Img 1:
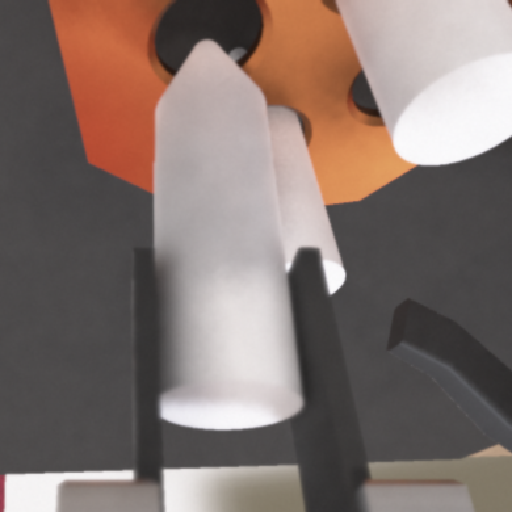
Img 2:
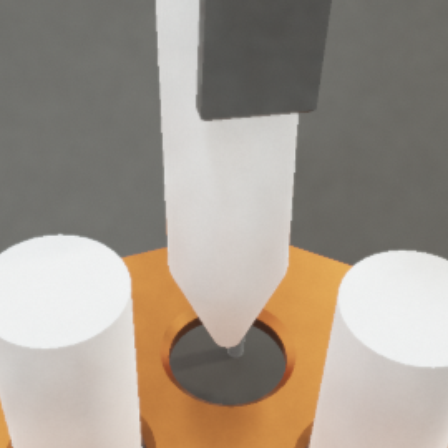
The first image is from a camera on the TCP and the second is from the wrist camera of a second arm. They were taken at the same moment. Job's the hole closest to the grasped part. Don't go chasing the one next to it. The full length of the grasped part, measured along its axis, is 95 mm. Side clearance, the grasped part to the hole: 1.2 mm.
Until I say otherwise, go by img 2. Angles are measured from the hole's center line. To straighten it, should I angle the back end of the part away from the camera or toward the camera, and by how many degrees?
Toward the camera, 6 degrees
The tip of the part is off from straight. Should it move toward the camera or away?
away
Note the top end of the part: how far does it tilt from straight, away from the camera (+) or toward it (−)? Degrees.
6°
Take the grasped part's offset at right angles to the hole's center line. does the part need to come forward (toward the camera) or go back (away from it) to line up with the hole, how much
forward, 1 mm
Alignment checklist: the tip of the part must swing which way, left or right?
left
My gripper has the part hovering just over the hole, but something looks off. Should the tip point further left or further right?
Further left.
